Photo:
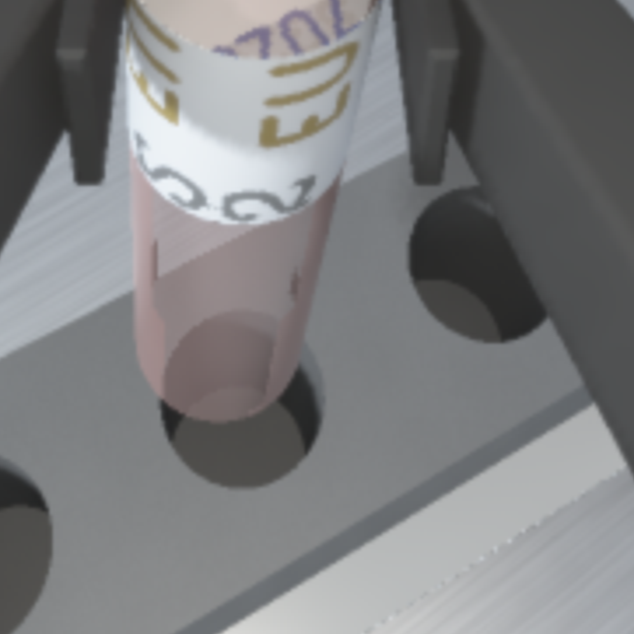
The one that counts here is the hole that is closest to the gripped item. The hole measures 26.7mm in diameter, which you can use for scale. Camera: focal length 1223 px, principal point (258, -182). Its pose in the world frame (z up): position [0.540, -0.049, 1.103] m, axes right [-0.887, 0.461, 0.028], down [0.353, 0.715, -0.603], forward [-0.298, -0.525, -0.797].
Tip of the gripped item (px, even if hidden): (218, 335)
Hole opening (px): (242, 396)
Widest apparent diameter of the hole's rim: 179 px
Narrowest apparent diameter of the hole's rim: 164 px
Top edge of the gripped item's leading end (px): (220, 263)
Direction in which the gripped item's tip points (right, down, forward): [-0.06, 0.69, 0.72]
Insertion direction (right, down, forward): [-0.03, 0.60, 0.80]

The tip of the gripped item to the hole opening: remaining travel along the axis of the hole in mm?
Hard to tell from nearly end-on: probably 14 to 37 mm. A look from the side would help.
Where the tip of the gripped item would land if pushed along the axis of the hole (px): (218, 381)
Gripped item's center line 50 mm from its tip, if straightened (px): (219, 216)
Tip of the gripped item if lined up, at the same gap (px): (245, 352)

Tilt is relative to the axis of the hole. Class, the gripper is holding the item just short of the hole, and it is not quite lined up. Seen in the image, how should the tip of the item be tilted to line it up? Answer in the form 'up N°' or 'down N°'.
up 6°

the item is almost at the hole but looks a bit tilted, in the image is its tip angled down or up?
its tip is angled down.

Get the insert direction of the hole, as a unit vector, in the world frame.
[0.00, 0.00, -1.00]

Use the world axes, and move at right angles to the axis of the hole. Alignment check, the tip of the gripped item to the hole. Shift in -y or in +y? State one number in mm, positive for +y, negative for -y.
4

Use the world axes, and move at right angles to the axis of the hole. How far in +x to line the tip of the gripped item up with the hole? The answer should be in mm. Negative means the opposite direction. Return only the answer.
-2

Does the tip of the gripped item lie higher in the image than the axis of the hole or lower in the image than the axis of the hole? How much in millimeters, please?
Higher, 2 mm

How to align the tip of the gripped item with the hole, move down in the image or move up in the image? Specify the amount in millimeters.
Down, 2 mm

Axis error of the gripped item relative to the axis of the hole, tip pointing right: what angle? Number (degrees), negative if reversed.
-2

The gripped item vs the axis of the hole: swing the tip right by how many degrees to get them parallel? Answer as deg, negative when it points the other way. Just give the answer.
2

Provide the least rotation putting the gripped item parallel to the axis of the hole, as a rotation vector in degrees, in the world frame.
[-5, 5, 0]
